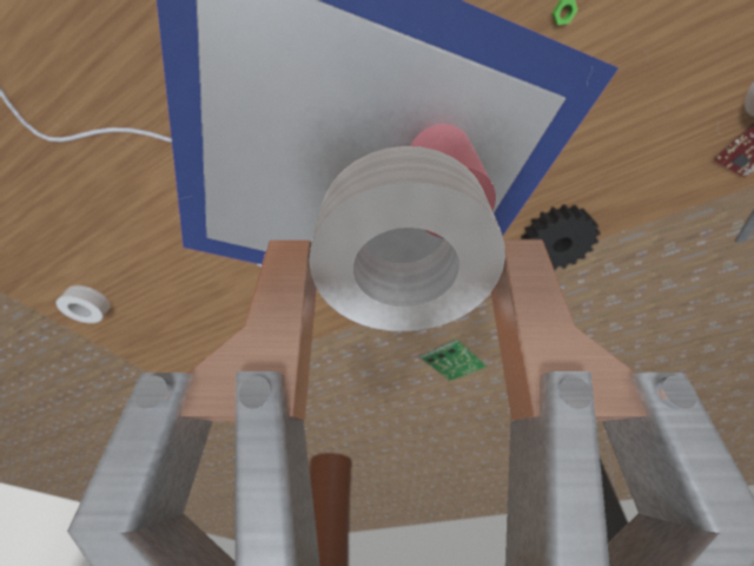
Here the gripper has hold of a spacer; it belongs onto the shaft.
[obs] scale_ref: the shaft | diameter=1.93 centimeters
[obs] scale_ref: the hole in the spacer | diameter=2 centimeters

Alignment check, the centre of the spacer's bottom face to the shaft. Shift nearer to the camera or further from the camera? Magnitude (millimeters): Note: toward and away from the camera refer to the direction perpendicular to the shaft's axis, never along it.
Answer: 4 mm further

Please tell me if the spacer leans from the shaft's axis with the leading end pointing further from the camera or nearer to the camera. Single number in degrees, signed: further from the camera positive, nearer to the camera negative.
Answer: -0.4

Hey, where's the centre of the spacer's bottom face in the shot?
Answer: x=402, y=228

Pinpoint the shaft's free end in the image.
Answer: x=454, y=205

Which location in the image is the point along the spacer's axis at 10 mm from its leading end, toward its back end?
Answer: x=404, y=257

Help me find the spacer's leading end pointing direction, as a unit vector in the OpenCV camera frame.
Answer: [0.01, -0.69, 0.72]

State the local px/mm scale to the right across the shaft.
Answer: 4.3

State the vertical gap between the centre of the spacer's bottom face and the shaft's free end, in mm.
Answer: 10

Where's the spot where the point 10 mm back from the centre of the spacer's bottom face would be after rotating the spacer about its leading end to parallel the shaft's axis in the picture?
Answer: x=405, y=257

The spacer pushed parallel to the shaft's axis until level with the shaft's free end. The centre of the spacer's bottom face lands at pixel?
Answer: x=400, y=205

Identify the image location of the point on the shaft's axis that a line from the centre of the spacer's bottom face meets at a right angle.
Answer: x=462, y=229
